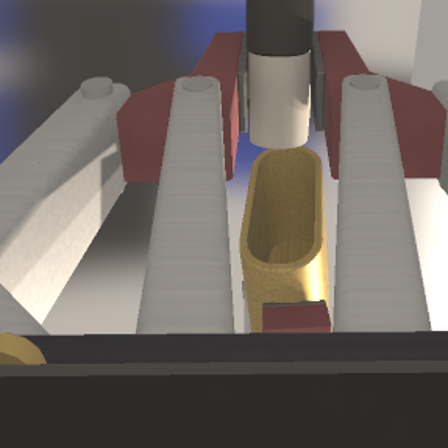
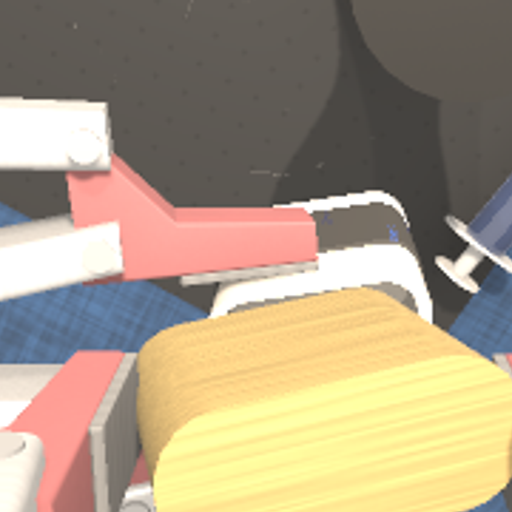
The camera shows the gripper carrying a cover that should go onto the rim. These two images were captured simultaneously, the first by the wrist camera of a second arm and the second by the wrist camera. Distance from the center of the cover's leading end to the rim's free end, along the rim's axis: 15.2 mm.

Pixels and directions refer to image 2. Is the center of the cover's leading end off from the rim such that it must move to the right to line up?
yes
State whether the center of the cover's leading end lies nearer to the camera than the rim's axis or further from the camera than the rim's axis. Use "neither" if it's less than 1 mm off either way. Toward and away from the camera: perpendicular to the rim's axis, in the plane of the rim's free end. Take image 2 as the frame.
neither
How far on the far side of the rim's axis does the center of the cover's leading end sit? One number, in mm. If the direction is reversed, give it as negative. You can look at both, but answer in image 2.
0
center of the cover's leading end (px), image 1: [283, 198]
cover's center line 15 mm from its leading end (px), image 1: [289, 252]
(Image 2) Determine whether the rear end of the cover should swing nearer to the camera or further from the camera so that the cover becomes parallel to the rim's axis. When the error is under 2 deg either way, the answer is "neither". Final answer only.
further
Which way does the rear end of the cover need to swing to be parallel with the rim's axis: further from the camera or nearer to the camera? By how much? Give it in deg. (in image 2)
further, 6 deg
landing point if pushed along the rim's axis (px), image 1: [284, 128]
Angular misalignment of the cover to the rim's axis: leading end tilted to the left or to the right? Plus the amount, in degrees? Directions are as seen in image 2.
left, 14 deg
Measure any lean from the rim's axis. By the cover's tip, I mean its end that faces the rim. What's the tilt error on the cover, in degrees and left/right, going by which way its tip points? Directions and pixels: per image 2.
14° left
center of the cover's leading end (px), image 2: [274, 366]
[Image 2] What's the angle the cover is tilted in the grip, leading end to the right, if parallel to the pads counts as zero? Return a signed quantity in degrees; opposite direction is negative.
-14
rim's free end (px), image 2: [318, 325]
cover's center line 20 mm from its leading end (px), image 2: [312, 416]
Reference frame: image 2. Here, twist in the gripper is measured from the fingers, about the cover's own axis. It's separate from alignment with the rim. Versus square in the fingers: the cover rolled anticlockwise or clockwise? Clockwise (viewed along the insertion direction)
anticlockwise
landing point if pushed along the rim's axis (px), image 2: [279, 326]
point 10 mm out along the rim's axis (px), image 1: [282, 163]
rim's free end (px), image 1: [282, 118]
